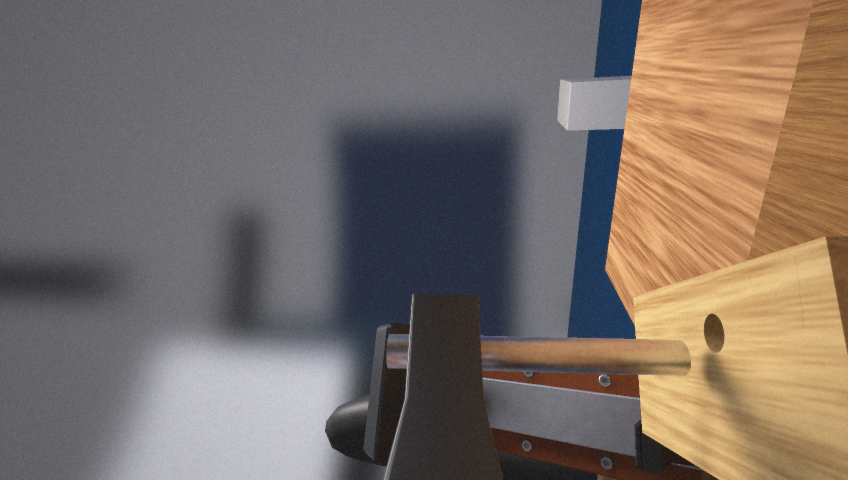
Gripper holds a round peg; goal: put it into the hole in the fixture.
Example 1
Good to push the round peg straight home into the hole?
No. Swing the round peg's tail end 6° further from the camera, pivoting on its tip. Shift the round peg 4.7 mm toward the top of the picture and 3.9 mm nearer to the camera. Then slide it straight in.
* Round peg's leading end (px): [680, 357]
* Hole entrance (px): [713, 333]
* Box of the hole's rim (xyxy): [703, 313, 724, 352]
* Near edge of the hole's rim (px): [724, 332]
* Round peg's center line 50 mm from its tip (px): [415, 351]
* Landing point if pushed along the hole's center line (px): [705, 359]
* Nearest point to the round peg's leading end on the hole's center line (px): [687, 331]
